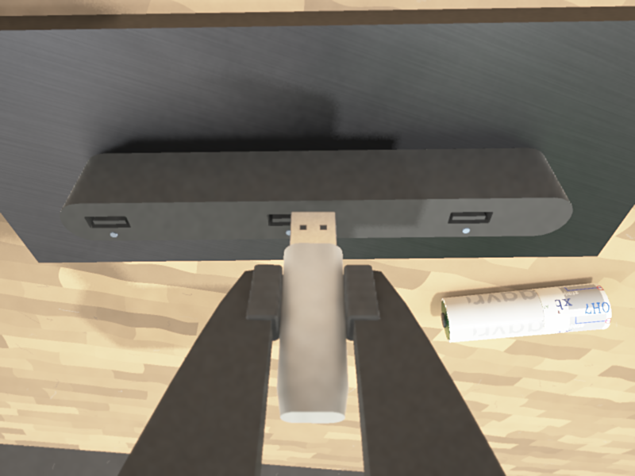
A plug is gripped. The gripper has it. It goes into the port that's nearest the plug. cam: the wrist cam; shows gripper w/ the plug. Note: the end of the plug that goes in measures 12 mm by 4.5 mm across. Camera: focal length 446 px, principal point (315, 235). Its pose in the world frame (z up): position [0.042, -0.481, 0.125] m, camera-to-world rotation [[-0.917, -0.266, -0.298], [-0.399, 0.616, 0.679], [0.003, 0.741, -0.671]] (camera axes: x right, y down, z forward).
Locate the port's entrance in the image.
(288, 220)

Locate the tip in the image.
(313, 217)

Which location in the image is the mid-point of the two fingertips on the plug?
(313, 276)

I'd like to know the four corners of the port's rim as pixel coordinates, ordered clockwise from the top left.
(266, 214), (309, 213), (309, 225), (268, 226)

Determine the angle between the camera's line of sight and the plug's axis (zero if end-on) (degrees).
48

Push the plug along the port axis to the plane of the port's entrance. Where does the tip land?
(313, 201)

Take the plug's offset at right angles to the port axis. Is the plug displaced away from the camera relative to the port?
No

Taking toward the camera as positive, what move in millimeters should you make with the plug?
-7.8 mm

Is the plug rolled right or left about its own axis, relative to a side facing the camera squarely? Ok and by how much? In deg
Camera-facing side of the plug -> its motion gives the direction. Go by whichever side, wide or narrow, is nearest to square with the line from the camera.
0 deg

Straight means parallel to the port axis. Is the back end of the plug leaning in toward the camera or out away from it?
away

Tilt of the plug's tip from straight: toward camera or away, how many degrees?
Toward, 2°

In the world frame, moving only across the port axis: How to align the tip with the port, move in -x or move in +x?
+x

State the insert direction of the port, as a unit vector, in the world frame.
[0.00, 0.00, -1.00]

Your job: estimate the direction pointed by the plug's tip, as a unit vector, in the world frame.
[0.01, -0.04, -1.00]

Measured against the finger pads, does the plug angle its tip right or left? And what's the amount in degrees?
0 deg
